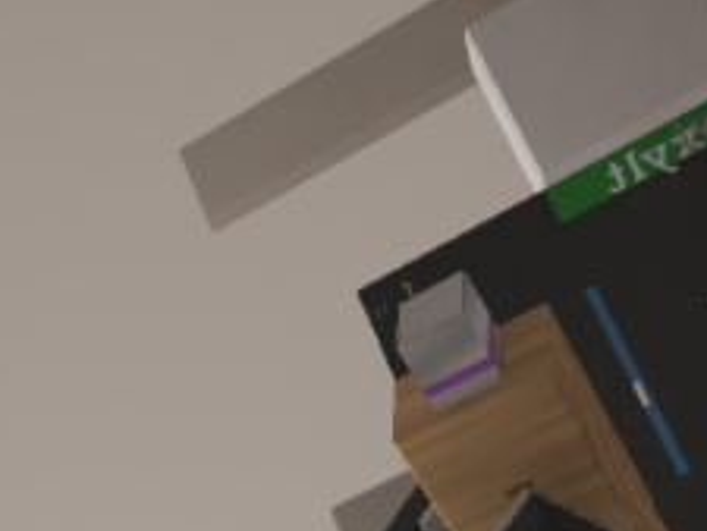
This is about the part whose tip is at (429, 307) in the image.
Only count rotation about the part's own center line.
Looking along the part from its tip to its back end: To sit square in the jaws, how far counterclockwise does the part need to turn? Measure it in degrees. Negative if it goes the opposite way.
16
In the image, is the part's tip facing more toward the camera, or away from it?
Toward
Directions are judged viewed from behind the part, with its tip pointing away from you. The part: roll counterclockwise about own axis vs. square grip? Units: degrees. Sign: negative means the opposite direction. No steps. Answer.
16
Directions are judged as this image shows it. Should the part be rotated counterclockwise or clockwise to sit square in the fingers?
Counterclockwise
